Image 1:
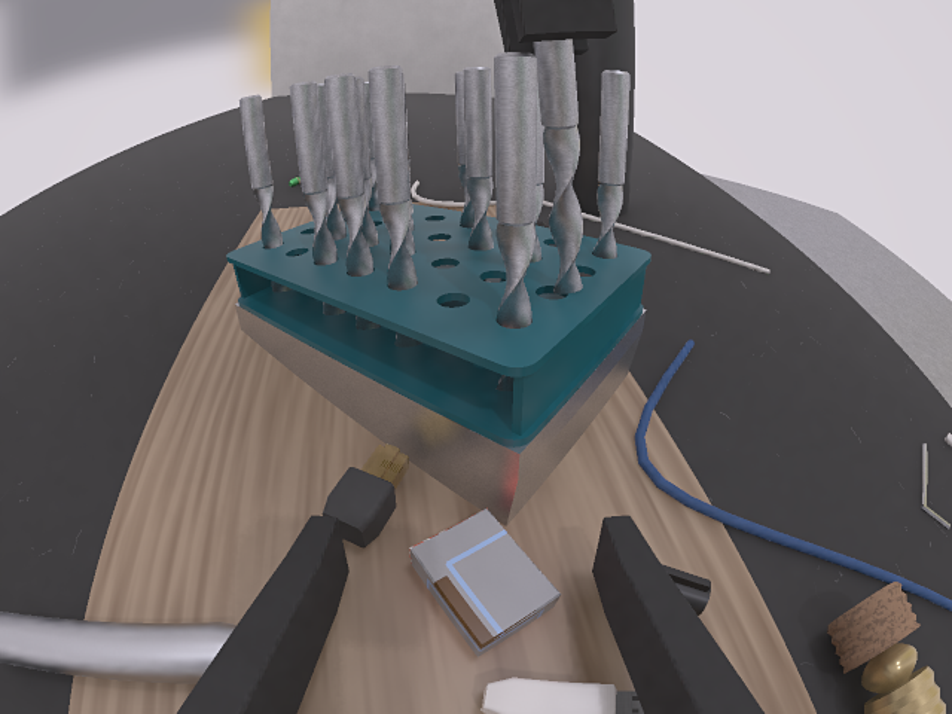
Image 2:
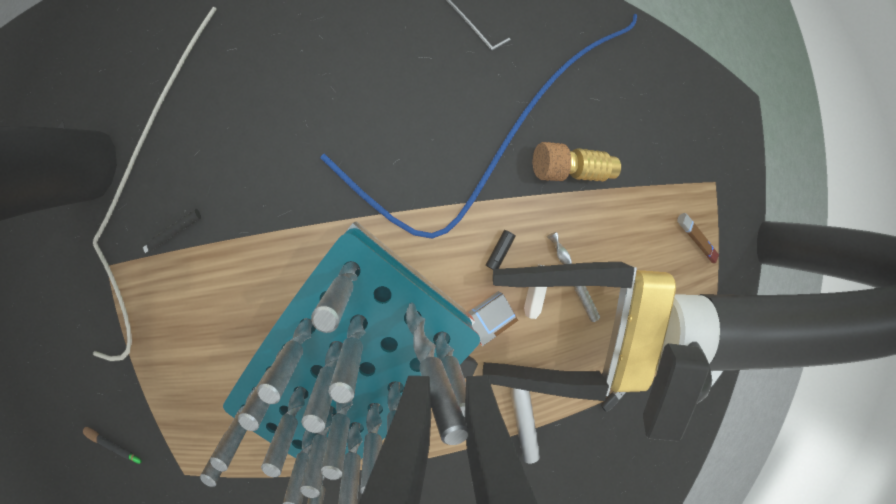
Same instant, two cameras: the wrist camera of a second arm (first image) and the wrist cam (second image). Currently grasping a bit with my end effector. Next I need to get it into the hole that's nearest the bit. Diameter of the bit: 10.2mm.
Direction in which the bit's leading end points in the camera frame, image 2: [-0.24, -0.30, 0.92]
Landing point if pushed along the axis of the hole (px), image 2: x=412, y=309
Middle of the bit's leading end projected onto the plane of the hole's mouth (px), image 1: x=567, y=291
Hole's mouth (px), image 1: x=551, y=292
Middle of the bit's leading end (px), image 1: x=567, y=289
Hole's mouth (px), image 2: x=412, y=318
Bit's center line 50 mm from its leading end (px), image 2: x=429, y=361
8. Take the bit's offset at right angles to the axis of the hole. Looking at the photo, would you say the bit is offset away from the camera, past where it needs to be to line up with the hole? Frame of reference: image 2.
No
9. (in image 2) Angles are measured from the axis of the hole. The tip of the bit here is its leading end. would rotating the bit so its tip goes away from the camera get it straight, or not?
yes
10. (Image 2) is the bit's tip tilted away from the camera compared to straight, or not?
no
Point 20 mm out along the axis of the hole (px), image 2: x=414, y=332
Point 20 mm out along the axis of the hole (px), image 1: x=555, y=232
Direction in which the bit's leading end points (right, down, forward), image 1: [0.14, 0.77, 0.62]
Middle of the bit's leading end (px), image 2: x=412, y=310
